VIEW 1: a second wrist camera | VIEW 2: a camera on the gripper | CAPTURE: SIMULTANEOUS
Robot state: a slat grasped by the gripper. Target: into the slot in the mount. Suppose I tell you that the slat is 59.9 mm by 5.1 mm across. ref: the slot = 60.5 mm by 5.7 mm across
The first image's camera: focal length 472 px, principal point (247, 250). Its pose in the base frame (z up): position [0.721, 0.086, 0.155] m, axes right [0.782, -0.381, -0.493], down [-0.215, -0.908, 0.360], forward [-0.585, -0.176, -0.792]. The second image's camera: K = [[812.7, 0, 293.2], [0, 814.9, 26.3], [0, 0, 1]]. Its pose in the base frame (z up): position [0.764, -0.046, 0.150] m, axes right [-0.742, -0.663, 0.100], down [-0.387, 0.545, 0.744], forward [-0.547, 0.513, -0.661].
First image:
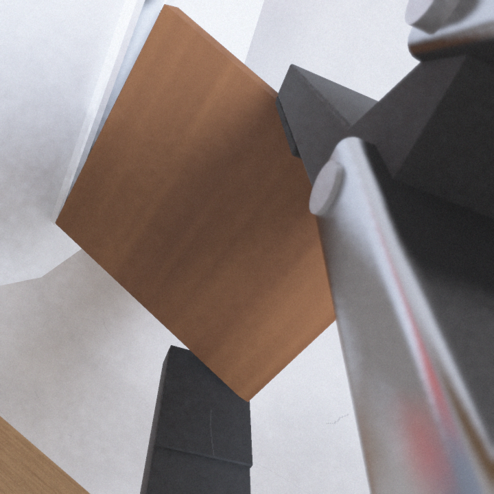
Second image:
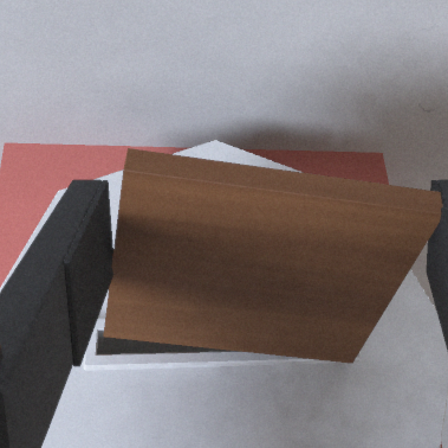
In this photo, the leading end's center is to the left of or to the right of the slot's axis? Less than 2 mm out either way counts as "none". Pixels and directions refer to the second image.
none

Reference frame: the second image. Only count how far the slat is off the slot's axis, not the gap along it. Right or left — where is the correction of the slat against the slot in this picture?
Left

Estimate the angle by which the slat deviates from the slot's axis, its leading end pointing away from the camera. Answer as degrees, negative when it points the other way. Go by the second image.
-3

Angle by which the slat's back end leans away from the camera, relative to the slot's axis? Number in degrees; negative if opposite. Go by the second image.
+3

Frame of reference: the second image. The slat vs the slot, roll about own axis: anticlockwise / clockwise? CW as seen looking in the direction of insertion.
Clockwise

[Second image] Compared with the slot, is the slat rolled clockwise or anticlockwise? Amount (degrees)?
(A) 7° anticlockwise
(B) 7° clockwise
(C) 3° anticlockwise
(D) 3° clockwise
B
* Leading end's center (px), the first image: (108, 127)
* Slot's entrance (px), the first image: (110, 121)
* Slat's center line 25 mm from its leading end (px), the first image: (188, 199)
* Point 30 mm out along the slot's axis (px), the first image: (203, 208)
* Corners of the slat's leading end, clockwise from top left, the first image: (163, 3), (177, 6), (68, 217), (54, 222)
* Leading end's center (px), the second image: (231, 340)
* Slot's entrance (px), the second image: (226, 338)
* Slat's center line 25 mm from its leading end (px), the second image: (249, 289)
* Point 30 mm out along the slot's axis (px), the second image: (245, 283)
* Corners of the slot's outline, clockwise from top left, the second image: (98, 329), (345, 324), (349, 347), (96, 354)
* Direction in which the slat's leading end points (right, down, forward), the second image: [-0.21, 0.70, 0.68]
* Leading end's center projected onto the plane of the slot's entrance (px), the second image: (230, 341)
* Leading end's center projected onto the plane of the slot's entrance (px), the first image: (106, 125)
